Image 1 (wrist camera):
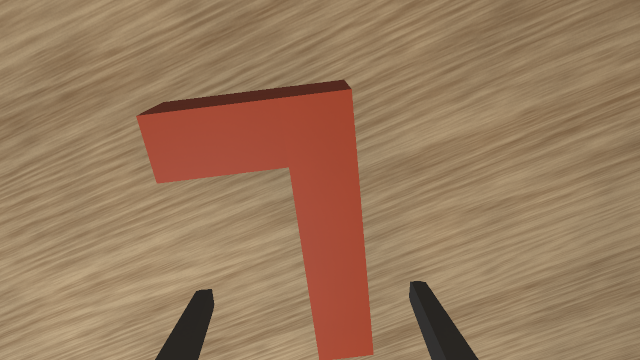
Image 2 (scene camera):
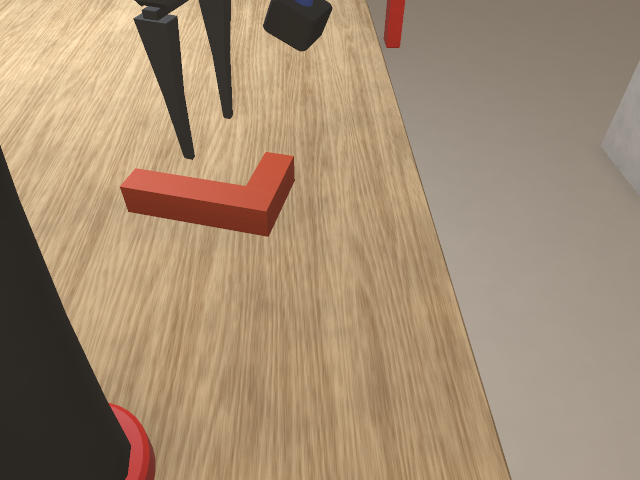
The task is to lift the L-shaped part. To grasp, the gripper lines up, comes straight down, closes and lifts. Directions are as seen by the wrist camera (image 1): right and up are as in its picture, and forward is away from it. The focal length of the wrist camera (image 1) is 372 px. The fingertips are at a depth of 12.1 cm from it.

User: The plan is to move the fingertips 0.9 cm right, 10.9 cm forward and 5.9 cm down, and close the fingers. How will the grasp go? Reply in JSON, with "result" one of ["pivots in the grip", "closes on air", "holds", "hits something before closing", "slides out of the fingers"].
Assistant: {"result": "closes on air"}
